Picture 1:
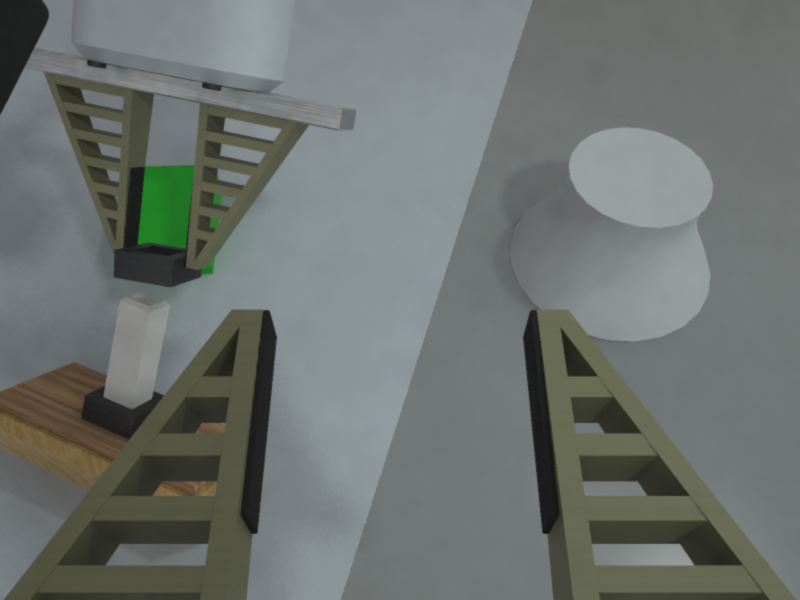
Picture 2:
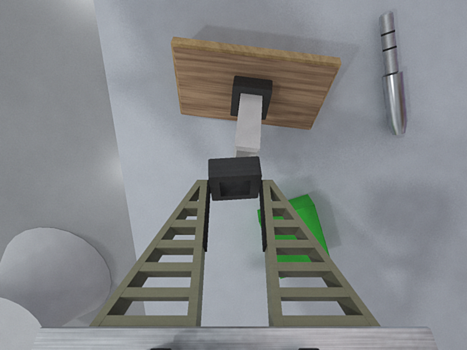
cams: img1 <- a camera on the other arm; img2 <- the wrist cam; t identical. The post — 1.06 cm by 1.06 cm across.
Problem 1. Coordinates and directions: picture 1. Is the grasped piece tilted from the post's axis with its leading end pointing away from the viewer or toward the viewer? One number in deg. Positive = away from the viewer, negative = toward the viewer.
-6
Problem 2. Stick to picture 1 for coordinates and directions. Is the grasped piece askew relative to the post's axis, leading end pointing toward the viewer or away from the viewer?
toward
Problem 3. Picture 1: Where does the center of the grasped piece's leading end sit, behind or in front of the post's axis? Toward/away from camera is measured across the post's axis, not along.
in front
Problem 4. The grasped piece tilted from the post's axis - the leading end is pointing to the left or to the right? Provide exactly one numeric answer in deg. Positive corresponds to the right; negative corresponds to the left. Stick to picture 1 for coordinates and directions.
7
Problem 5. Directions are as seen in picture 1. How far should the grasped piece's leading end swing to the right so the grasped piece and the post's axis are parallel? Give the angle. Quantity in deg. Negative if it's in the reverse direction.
-7
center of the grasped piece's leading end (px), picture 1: (158, 277)
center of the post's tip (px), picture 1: (146, 299)
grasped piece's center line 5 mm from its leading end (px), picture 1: (159, 261)
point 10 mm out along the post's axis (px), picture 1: (151, 268)
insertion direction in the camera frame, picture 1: [-0.26, 0.92, 0.28]
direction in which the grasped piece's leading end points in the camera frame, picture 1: [-0.12, 0.97, 0.22]
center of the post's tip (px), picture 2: (245, 157)
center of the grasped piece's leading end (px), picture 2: (233, 170)
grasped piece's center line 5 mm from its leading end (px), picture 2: (234, 181)
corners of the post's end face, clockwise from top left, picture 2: (236, 150), (256, 152), (253, 164), (235, 162)
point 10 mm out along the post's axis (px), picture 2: (243, 176)
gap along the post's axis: 9 mm
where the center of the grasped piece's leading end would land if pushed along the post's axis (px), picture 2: (235, 153)
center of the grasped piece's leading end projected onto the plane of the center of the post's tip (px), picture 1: (153, 305)
